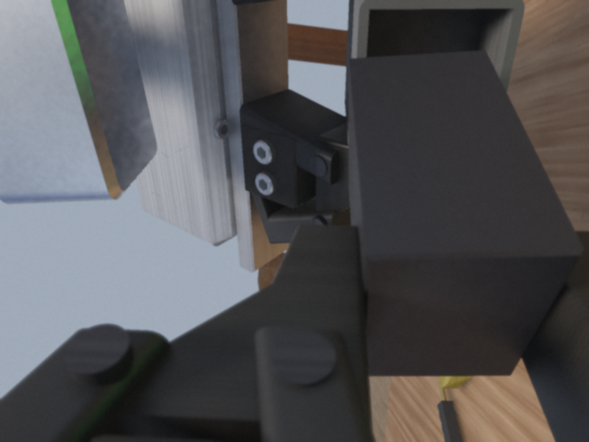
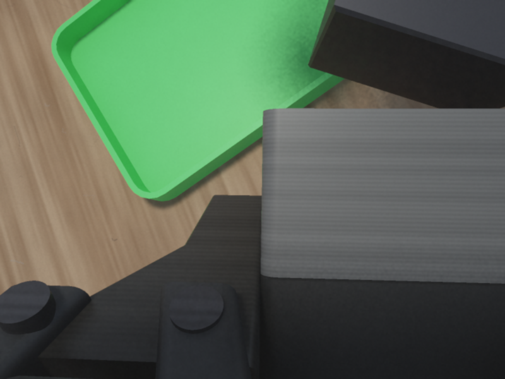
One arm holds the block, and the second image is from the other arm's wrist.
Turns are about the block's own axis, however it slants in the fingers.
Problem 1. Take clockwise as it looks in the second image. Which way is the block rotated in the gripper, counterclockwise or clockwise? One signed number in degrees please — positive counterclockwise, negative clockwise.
-3

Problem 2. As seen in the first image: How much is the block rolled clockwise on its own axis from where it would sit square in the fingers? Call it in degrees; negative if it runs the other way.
-3

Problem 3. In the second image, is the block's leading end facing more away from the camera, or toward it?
Toward
